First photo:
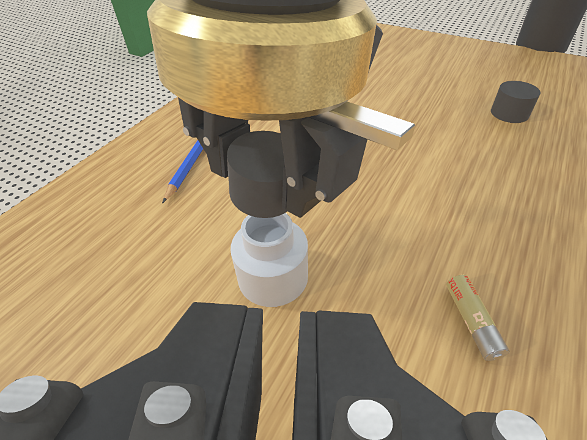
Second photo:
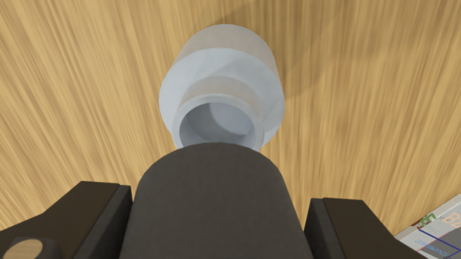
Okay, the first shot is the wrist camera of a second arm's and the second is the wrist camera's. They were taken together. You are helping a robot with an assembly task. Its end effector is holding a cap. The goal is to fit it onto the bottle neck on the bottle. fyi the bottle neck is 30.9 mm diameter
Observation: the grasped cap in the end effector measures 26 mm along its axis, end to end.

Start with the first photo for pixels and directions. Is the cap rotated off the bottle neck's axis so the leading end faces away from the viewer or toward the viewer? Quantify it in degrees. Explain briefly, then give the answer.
If it were straight, the cap would be seen about 48° from end-on
It's seen about 43° from end-on
Its rear end leans 48 - 43 = 5° toward the viewer, so its leading end points away from the viewer
Answer: Away, 5°

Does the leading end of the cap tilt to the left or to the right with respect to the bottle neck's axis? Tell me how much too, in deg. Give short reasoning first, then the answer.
Leading end at [263, 191]
20 mm back along its center line: [265, 164]
If it were straight, that would be at [260, 161]
The difference has a component of 4.4 px to the right
At about 2.03 px/mm, that's 4.4 / 2.03 = 2.2 mm
Its rear end leans asin(2.2 / 20) = 6° that way, so its leading end points to the left
Answer: Left, 6°

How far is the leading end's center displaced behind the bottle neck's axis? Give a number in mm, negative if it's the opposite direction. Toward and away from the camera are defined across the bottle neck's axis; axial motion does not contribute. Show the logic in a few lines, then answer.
The first photo: leading end at [263, 191], bottle neck at [266, 225]
The second photo: leading end at [212, 201], bottle neck at [217, 136]
Let g be the gap along the axis, d the offset away from the first photo's camera, and s the offset to the right in the first photo
s ≈ 0.7 mm
In the first photo it looks 18.2 mm out along the axis: 0.68 g + 0.73 d = 18.2
In the second photo it looks 16.0 mm out along the axis: 0.58 g - 0.51 d - 0.63 s = 16.0
Solving: g = 27.6 mm, d = -0.8 mm
Answer: -0.8
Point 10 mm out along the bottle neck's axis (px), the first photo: [265, 214]
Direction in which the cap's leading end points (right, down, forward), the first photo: [-0.09, 0.62, 0.78]
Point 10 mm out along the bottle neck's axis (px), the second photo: [214, 155]
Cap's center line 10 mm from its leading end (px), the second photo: [214, 236]
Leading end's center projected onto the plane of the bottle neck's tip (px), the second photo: [220, 136]
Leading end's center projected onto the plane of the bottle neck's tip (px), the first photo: [268, 226]

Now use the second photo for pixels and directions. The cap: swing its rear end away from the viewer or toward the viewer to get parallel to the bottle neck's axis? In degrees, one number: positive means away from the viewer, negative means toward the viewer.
1

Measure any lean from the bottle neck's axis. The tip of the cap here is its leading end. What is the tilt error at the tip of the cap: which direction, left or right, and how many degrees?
Left, 8°

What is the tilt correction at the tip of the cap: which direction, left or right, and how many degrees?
Right, 8°
